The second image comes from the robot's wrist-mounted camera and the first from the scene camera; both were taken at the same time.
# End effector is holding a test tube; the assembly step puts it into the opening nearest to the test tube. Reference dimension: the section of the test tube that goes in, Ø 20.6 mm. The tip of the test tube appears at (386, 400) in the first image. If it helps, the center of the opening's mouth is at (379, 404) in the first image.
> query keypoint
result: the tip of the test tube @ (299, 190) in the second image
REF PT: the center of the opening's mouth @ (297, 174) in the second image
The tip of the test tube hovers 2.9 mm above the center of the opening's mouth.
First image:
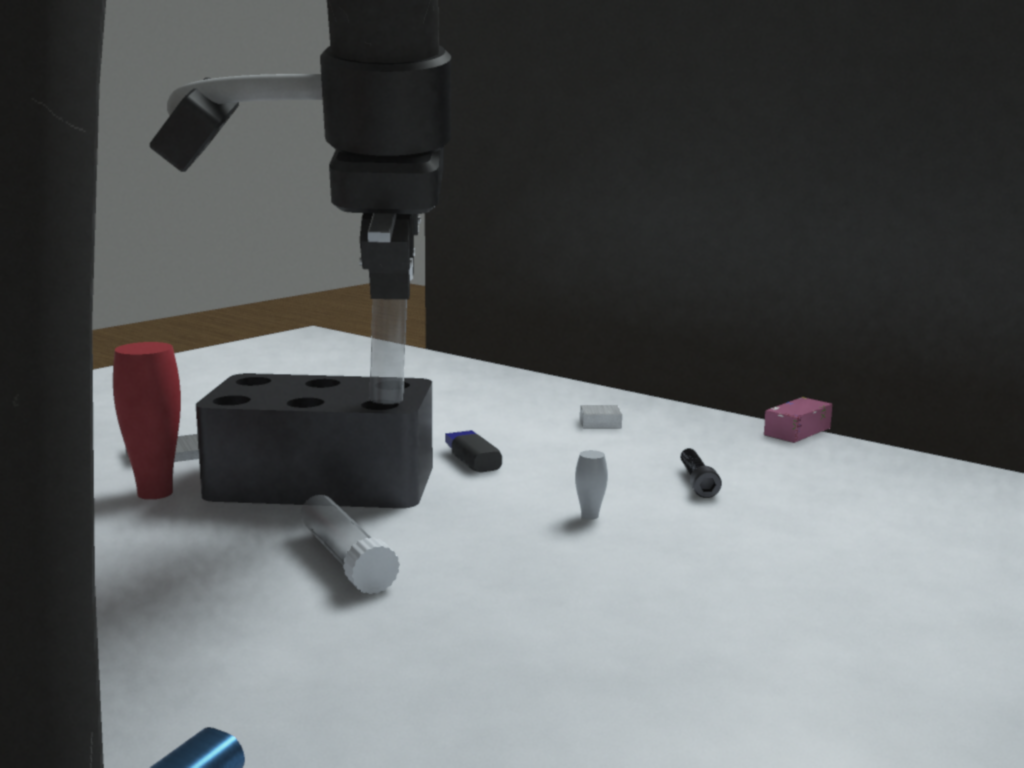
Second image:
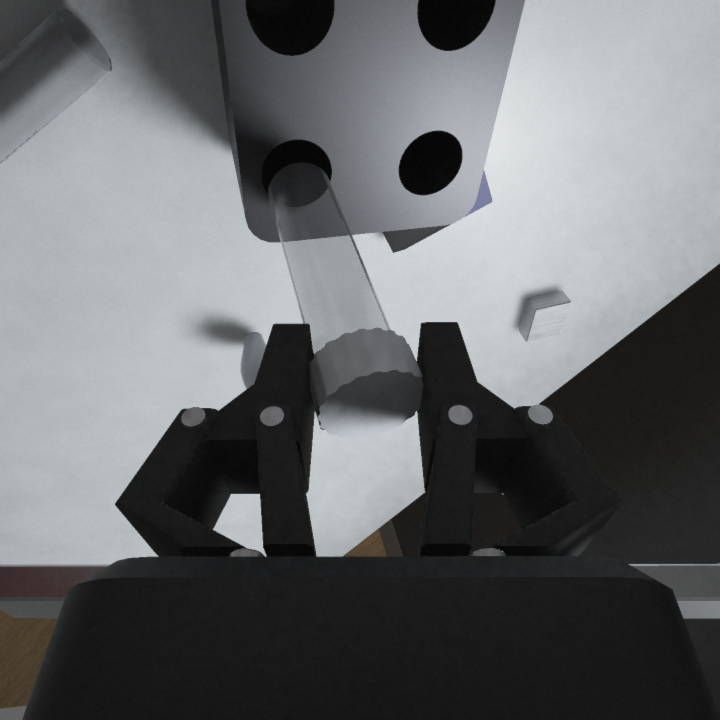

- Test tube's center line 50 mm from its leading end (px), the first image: (389, 320)
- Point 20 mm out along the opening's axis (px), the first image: (379, 373)
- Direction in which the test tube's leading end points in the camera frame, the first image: [-0.06, 0.97, 0.25]
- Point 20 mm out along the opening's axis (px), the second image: (308, 207)
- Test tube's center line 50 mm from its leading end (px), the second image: (334, 293)
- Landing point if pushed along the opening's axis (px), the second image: (297, 185)
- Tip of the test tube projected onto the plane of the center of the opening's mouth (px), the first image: (386, 404)
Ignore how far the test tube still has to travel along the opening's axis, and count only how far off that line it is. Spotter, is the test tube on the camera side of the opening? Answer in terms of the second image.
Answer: No
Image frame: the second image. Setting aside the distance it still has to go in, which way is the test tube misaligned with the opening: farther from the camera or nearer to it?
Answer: Farther
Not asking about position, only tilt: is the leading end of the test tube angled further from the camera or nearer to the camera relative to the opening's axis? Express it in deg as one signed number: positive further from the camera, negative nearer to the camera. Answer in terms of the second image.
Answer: -3
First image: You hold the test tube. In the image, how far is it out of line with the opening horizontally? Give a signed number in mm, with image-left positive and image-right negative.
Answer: -3.8 mm
